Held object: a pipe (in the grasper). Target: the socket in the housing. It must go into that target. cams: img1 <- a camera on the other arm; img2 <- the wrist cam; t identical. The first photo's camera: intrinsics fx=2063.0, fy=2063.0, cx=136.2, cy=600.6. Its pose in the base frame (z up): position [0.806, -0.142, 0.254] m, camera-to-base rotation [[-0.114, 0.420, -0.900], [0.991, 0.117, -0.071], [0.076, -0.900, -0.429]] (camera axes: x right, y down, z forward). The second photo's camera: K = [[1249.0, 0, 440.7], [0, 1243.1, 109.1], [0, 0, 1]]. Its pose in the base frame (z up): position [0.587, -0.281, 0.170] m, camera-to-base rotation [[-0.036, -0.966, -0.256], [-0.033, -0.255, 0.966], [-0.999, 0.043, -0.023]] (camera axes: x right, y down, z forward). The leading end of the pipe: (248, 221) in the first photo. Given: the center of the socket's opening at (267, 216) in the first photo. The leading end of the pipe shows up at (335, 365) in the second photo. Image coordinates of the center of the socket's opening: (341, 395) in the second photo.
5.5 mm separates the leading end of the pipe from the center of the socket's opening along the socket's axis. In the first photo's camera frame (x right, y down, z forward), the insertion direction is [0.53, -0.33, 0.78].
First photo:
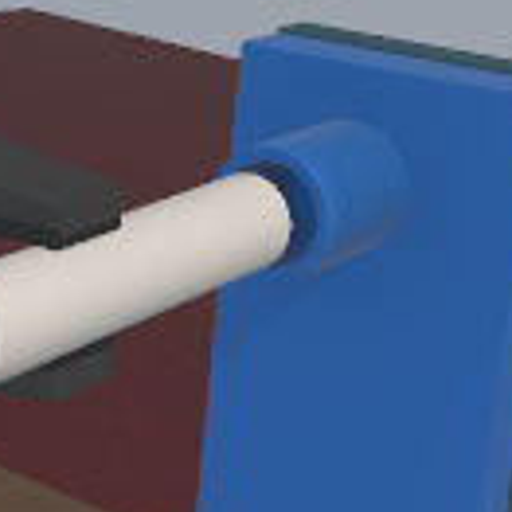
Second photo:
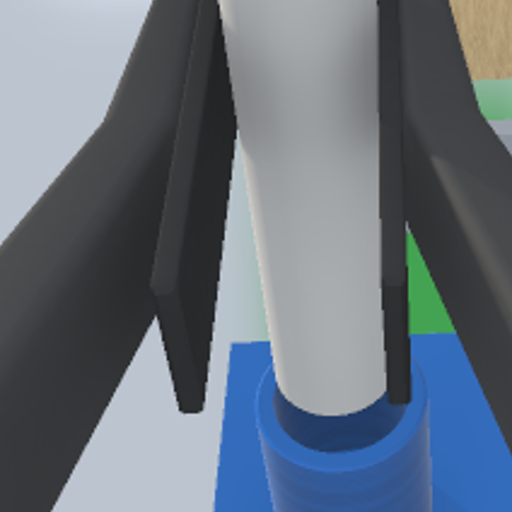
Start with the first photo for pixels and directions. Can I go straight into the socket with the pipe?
Yes. It's lined up and straight, so slide it straight in.
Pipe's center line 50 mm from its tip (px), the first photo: (43, 302)
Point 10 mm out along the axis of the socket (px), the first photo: (232, 229)
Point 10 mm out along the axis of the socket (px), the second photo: (334, 339)
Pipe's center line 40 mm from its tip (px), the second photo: (308, 90)
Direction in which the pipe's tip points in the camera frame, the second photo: [0.01, 0.76, 0.65]
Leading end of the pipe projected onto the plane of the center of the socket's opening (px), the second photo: (339, 395)
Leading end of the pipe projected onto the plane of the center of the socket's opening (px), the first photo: (267, 214)
